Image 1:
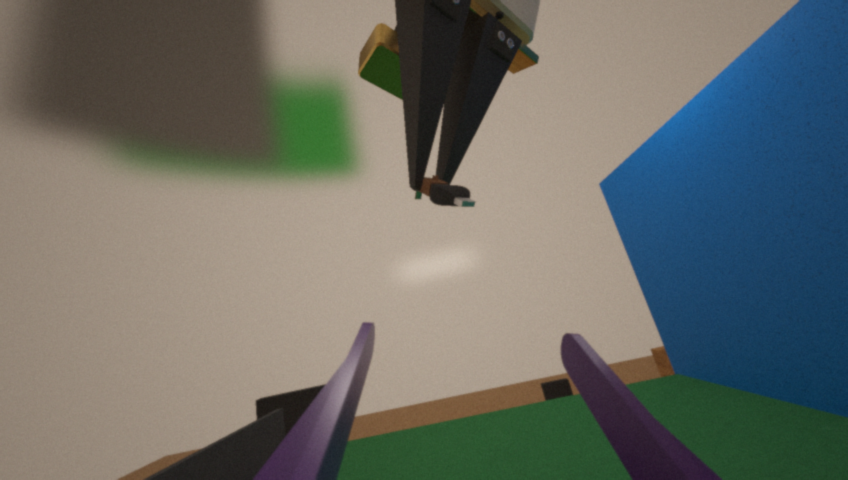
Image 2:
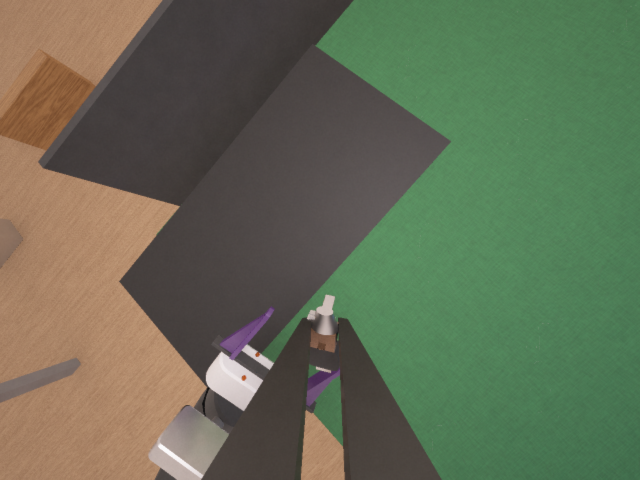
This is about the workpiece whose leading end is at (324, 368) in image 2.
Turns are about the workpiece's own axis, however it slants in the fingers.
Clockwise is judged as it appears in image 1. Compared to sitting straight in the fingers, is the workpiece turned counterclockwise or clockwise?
counterclockwise
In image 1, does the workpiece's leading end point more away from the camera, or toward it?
toward
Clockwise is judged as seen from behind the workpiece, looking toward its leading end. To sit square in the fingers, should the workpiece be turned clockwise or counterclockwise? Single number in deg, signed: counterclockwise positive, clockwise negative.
13.0
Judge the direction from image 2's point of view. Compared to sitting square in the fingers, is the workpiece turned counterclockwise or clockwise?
clockwise
